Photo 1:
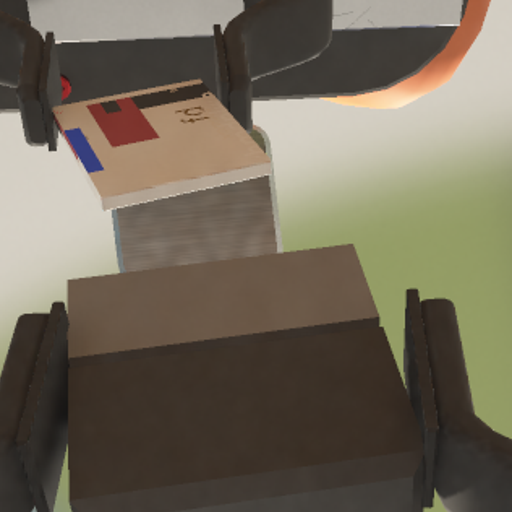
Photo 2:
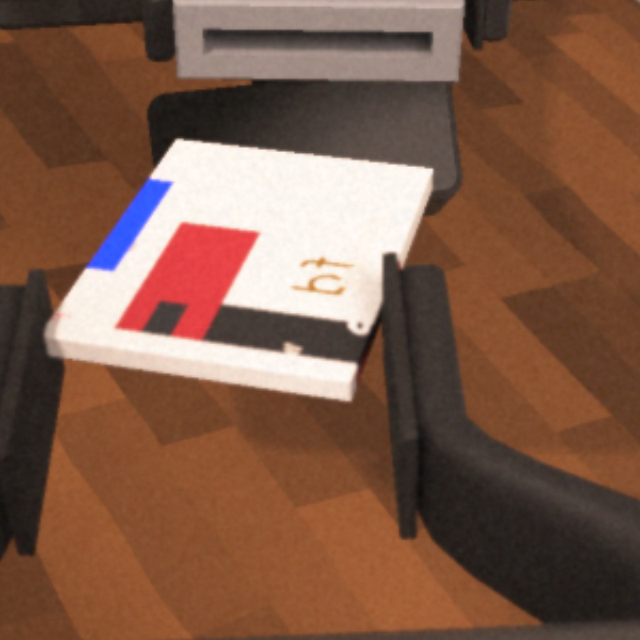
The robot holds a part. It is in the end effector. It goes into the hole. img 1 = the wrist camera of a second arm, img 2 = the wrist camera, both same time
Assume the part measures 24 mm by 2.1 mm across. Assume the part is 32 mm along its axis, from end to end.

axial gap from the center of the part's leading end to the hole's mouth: 30.2 mm
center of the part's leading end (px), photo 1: (189, 185)

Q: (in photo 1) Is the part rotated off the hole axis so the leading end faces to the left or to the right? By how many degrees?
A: 13 degrees right

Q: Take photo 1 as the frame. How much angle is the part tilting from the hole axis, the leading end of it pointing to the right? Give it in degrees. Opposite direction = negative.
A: 13
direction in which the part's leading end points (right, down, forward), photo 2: [0.26, -0.62, 0.75]
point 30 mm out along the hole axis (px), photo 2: (310, 195)
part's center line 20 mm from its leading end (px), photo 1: (148, 128)

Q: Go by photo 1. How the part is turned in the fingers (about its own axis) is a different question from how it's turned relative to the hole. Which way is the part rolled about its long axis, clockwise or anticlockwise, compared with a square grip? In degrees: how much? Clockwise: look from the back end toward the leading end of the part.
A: 2 degrees clockwise
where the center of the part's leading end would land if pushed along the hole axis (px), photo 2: (311, 12)
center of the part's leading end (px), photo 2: (302, 163)
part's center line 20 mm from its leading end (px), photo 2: (239, 281)
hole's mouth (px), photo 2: (317, 43)

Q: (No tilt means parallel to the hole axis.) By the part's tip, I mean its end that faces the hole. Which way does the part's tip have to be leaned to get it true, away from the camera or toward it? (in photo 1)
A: Away

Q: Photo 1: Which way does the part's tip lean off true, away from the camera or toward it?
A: Toward
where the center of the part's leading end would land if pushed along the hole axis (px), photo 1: (212, 321)
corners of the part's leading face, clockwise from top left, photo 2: (177, 138), (433, 167), (432, 188), (178, 158)
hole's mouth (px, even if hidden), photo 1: (215, 294)
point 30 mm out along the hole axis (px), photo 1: (191, 161)

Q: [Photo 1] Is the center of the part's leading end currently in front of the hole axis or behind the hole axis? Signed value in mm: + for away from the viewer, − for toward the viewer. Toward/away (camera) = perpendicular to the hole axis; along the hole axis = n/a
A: 3.6

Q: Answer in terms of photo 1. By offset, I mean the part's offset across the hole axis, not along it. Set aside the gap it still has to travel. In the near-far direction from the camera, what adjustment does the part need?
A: Move it nearer the camera.
